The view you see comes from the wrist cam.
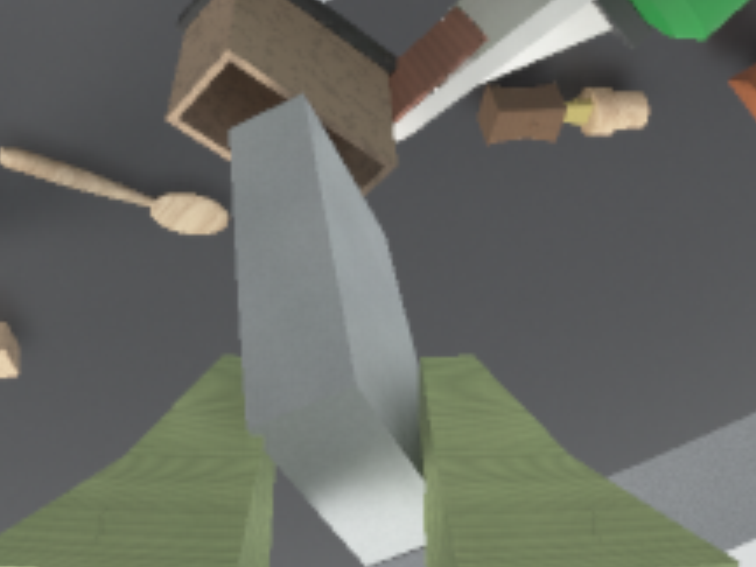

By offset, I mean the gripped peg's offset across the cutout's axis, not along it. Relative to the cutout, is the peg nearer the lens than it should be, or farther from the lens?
Farther

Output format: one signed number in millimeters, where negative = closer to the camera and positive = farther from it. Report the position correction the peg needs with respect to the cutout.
-4

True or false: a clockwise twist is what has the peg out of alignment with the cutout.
True

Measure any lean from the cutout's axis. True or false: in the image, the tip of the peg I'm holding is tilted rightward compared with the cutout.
False

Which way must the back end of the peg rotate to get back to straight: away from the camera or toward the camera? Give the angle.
Away from the camera, 4°

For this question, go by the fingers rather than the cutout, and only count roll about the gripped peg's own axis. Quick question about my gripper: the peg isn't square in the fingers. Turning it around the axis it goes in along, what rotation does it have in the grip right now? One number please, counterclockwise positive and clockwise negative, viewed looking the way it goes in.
25°

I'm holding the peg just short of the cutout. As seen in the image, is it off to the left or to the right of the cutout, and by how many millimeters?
To the right, 5 mm

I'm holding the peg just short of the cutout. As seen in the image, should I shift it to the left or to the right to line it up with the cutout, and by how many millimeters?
To the left, 5 mm

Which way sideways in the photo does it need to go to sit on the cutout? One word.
left
